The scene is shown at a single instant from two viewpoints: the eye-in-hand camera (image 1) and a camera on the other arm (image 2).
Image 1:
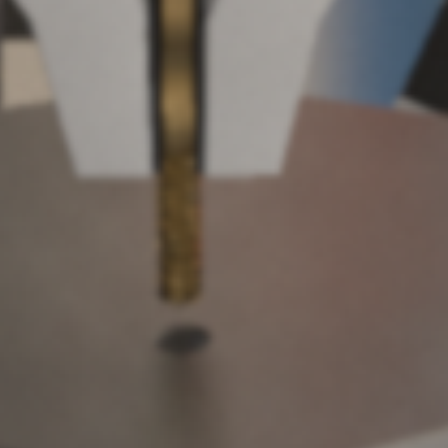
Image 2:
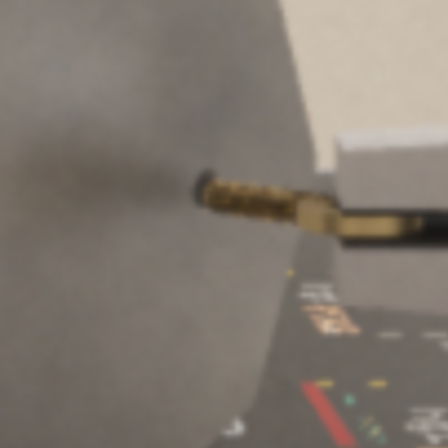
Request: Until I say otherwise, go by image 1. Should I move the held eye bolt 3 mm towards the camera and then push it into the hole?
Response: Yes. It's already straight, so go ahead.

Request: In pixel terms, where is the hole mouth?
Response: x=182, y=338

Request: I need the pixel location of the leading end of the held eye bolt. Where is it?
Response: x=180, y=296

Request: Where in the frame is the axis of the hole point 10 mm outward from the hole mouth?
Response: x=180, y=255

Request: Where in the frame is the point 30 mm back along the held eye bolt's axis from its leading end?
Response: x=175, y=28

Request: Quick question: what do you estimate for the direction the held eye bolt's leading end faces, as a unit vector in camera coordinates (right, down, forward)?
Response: [-0.03, 0.88, 0.48]

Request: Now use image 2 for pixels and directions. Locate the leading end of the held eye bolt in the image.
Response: x=214, y=196

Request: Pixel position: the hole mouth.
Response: x=207, y=191

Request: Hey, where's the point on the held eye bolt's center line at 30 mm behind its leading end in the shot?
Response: x=387, y=219

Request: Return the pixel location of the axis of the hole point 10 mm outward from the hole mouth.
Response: x=260, y=198

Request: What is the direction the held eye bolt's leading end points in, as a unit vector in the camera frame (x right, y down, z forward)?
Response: [-0.67, -0.03, 0.74]

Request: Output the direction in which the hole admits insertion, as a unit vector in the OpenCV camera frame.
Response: [-0.67, -0.03, 0.74]

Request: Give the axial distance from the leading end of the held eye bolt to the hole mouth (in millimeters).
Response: 4 mm

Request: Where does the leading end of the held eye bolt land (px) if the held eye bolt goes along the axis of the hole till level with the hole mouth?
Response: x=195, y=194

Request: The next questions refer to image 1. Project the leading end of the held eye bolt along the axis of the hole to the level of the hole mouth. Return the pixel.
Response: x=180, y=325

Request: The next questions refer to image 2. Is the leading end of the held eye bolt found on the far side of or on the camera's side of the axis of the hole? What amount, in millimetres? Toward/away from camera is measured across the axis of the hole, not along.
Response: Camera's side, 3 mm
